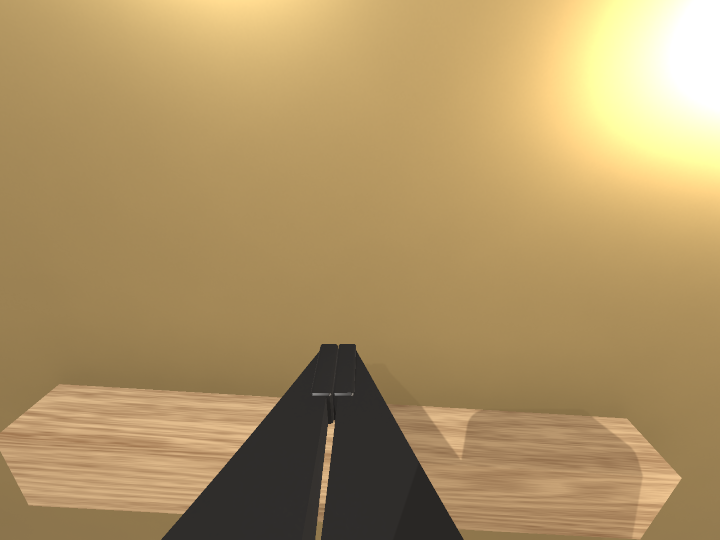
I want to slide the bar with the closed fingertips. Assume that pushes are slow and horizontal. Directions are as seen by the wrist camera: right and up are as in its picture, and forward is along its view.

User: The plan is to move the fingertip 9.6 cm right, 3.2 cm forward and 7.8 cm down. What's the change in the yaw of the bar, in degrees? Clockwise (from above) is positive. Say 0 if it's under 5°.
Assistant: 15

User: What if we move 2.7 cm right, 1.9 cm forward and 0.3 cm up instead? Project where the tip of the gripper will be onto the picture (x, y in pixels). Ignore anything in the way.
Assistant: [409, 336]
